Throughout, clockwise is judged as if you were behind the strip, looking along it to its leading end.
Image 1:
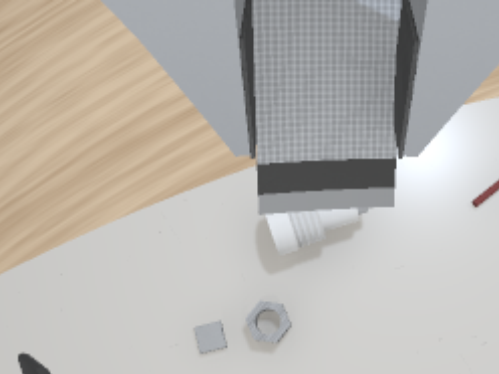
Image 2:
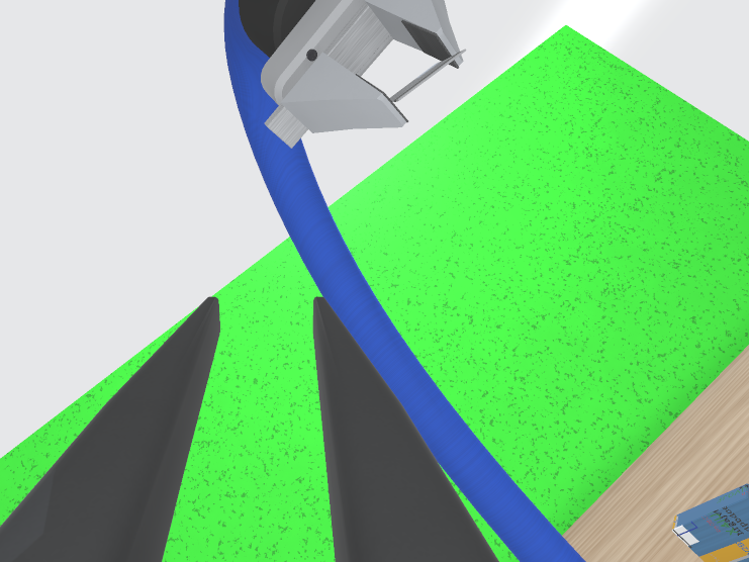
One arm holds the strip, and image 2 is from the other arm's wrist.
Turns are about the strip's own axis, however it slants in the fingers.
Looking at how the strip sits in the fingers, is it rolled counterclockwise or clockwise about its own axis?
counterclockwise
